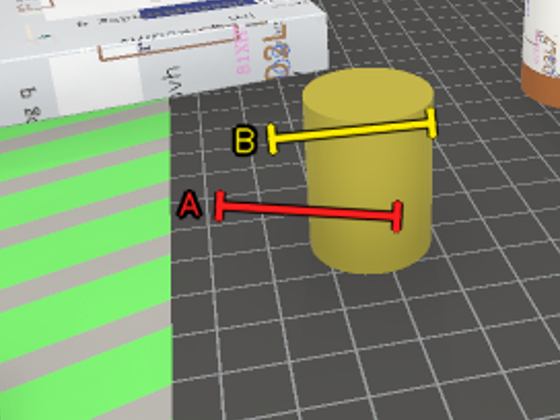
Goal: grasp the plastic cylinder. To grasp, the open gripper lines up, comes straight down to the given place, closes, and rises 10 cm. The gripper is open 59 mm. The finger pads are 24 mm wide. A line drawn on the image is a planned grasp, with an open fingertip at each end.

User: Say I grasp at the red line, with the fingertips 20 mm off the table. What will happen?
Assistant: A finger hits the plastic cylinder on the way in.
